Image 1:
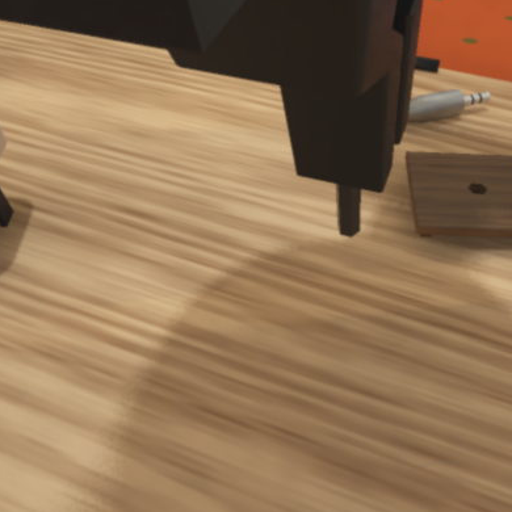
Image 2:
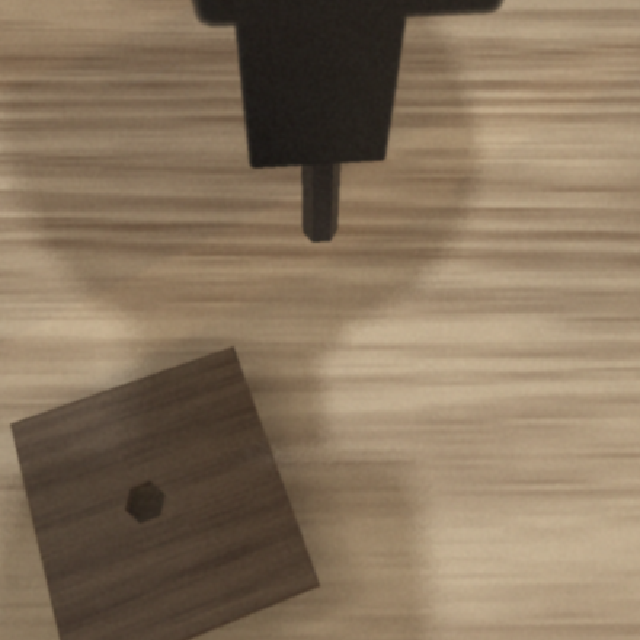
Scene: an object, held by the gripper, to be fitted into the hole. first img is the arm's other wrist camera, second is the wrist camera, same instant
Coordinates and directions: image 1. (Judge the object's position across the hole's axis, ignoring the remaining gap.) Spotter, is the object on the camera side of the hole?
Yes
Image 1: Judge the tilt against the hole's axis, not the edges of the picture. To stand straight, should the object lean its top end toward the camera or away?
away
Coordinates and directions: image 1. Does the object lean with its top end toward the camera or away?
toward
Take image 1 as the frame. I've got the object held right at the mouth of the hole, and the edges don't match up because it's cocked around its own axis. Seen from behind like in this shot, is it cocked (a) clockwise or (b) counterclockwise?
a
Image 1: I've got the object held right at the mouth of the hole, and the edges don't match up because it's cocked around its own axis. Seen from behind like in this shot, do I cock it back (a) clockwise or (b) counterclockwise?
b
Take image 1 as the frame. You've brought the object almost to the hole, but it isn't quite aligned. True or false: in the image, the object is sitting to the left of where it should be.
True
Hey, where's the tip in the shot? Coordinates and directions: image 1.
(348,229)
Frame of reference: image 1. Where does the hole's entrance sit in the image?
(477,188)
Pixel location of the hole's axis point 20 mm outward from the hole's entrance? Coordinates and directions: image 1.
(497,120)
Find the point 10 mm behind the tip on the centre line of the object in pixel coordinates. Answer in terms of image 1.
(348,197)
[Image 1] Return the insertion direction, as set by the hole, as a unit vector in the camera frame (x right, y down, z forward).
[-0.05, 0.68, 0.73]
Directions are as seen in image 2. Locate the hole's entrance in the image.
(145,502)
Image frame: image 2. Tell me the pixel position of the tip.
(320,231)
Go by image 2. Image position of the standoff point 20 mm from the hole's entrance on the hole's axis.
(108,477)
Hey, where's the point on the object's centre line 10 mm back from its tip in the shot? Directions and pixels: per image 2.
(320,184)
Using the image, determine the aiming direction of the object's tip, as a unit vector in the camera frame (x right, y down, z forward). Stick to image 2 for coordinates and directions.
[0.00, 0.54, 0.84]
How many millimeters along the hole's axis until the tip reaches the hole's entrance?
6.5 mm
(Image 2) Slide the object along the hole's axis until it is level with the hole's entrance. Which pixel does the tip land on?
(318,252)
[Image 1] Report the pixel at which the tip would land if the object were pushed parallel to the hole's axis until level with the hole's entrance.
(347,250)
